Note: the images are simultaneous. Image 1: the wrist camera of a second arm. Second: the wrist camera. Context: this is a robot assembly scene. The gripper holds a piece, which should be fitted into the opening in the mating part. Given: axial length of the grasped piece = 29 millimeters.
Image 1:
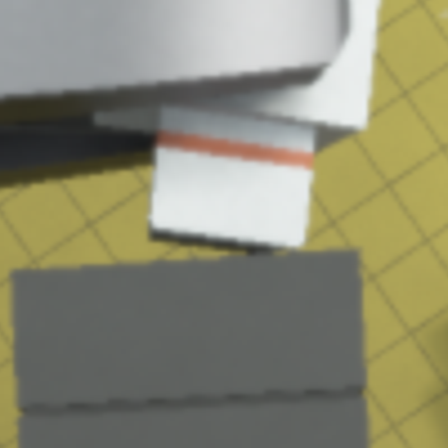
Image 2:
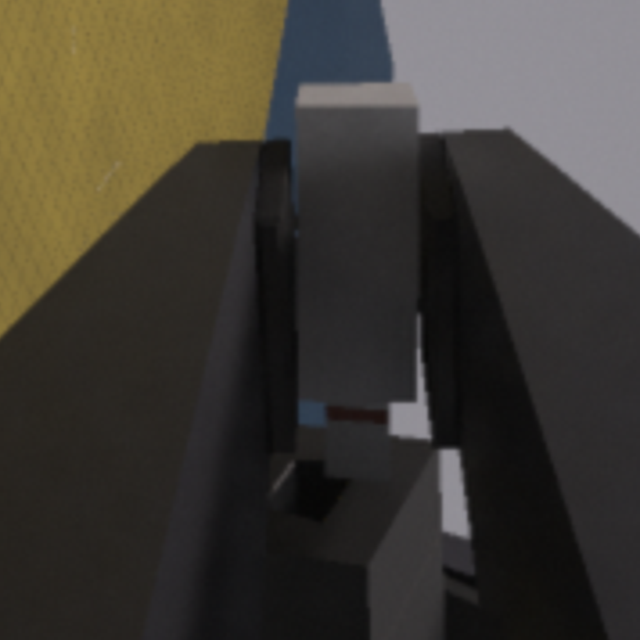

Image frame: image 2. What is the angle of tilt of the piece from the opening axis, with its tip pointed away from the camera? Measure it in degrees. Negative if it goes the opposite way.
-8

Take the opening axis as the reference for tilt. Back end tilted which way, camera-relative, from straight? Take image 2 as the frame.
Away from the camera.

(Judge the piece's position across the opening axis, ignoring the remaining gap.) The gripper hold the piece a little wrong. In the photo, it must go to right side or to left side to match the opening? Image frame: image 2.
Left side

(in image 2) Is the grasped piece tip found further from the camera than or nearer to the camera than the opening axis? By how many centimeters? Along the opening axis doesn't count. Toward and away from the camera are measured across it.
further, 0.08 cm

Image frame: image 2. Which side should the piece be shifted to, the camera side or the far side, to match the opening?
The camera side, 0.8 mm.

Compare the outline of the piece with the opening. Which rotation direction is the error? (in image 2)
Counterclockwise

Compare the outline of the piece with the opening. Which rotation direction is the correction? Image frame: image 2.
Clockwise

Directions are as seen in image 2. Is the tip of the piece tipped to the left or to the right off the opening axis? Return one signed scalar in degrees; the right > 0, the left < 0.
-2
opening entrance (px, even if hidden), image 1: [184, 279]
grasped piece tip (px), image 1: [214, 242]
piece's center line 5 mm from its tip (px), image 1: [222, 161]
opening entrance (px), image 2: [310, 486]
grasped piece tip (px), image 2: [356, 462]
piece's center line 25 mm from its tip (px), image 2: [356, 148]
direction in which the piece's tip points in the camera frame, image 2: [0.02, 0.98, 0.19]
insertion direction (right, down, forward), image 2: [0.07, 0.94, 0.32]
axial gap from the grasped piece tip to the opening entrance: 0.16 cm
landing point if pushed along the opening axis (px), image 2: [357, 480]
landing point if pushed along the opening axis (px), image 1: [215, 269]
